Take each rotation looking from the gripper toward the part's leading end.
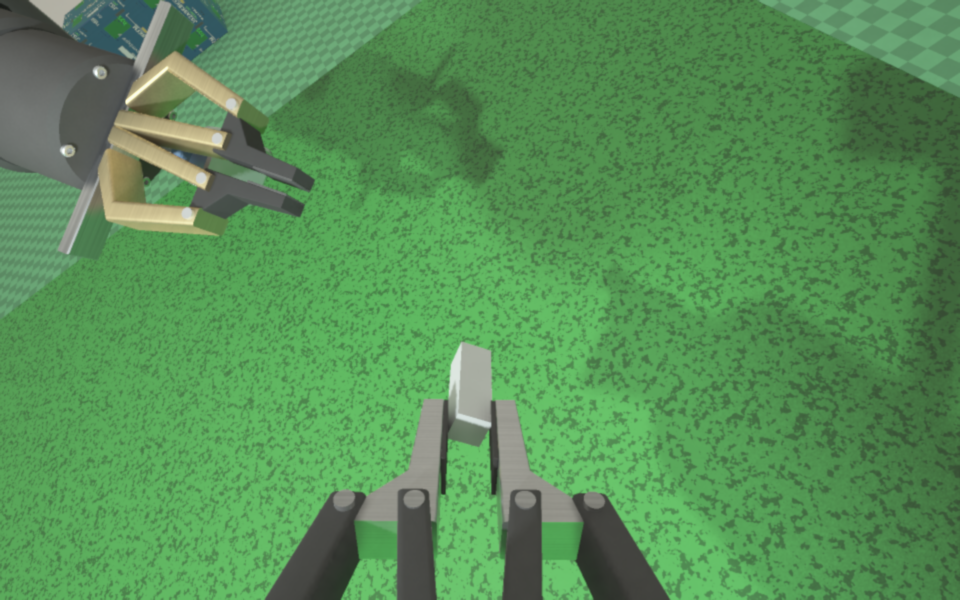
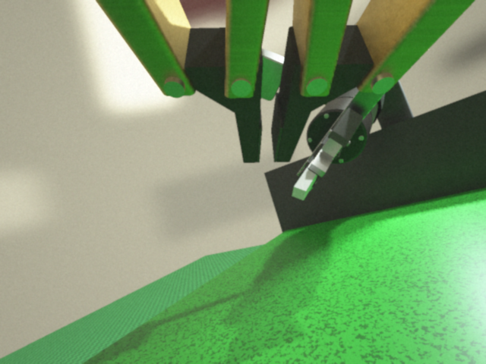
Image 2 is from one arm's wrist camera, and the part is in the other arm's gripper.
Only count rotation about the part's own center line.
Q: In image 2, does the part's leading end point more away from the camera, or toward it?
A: toward

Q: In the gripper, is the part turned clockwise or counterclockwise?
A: clockwise
